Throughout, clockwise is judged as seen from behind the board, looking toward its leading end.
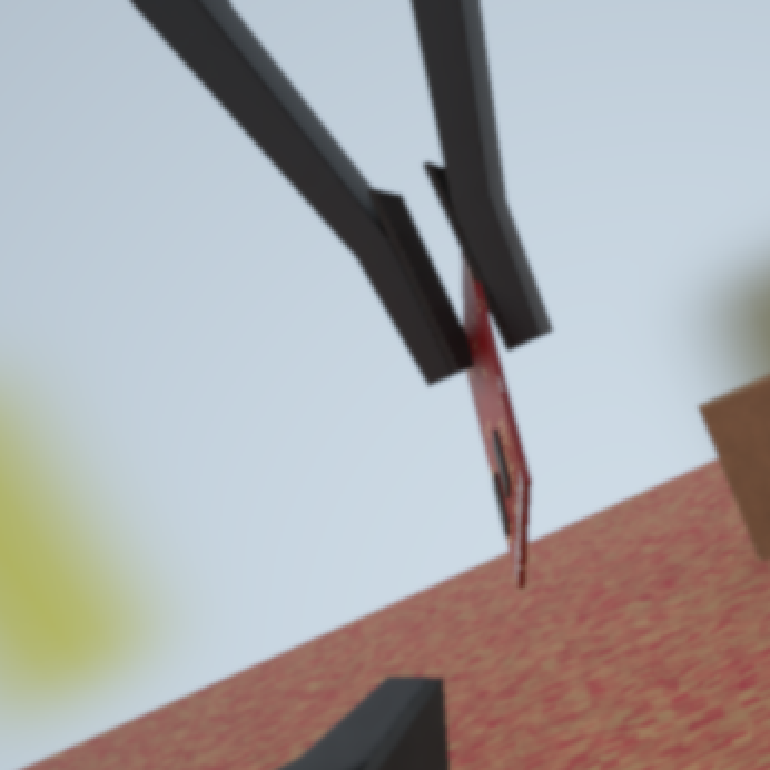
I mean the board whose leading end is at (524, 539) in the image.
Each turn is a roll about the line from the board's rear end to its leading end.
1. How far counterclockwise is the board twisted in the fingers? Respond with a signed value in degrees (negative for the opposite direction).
26.2
